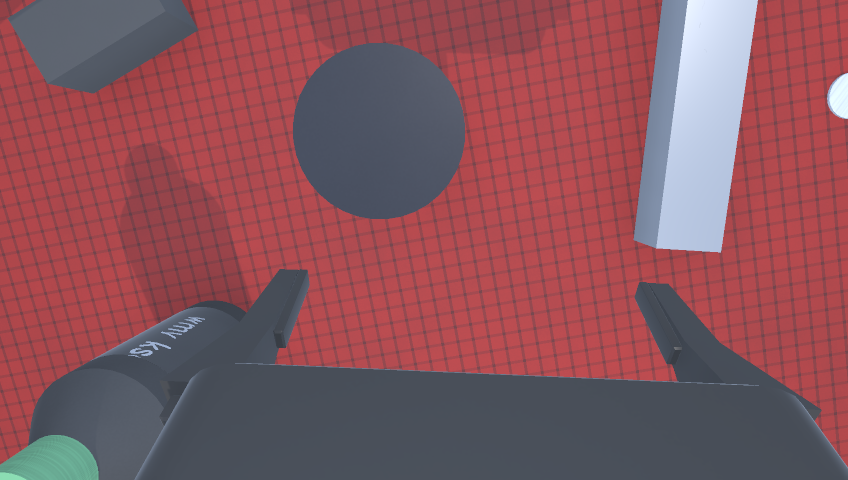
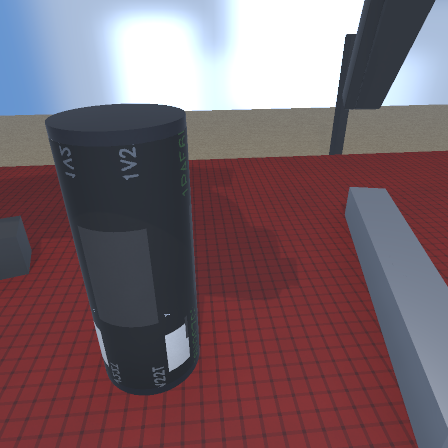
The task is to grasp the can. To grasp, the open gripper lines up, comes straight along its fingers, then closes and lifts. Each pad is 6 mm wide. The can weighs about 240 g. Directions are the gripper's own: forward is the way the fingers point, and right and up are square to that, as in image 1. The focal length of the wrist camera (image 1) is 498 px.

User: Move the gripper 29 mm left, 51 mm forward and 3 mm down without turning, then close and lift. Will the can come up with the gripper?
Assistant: No
